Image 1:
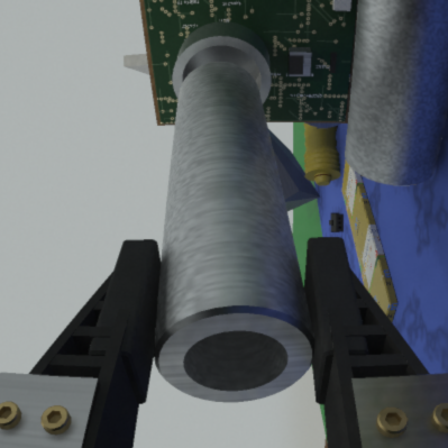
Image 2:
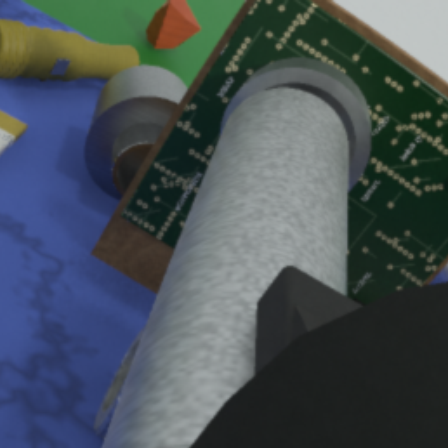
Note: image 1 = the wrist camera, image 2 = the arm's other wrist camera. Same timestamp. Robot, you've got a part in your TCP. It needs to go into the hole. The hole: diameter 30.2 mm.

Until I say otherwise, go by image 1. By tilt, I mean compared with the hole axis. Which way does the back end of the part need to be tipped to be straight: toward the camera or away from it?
The back end needs to be tipped away from the camera.
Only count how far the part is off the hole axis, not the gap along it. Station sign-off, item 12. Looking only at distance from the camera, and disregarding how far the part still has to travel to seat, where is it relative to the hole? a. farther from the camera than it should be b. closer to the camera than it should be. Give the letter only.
a
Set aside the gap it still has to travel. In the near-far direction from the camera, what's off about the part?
It's too far from the camera.
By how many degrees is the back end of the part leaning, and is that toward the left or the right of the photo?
3.8°, toward the right.
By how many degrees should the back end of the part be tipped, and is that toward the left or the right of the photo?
3.8°, toward the left.
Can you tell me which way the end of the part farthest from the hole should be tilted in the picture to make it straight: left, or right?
Left
